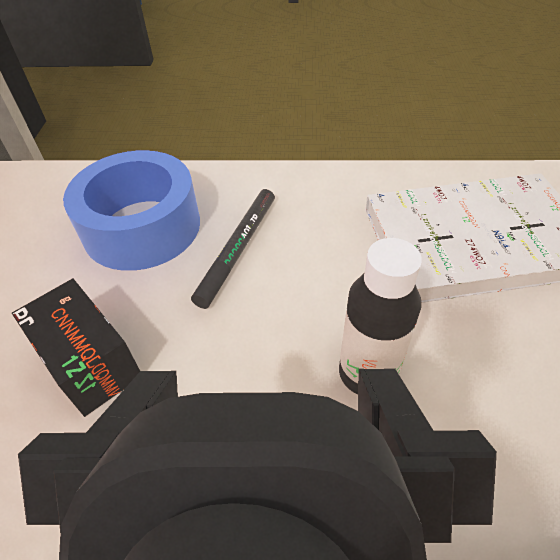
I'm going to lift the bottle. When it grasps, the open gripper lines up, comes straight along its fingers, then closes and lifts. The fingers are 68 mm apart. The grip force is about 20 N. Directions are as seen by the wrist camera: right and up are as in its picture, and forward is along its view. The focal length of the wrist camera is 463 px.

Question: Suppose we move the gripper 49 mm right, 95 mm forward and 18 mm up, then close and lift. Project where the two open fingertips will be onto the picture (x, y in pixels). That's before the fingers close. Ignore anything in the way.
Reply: [298, 321] and [415, 319]

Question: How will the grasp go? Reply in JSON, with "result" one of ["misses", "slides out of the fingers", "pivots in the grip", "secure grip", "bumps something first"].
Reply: {"result": "bumps something first"}

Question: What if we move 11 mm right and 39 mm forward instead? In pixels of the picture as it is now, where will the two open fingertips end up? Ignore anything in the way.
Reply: [220, 370] and [367, 369]

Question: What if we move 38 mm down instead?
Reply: [177, 492] and [357, 491]

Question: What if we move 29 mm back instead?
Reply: [158, 412] and [373, 411]

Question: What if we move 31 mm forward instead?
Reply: [193, 374] and [346, 372]
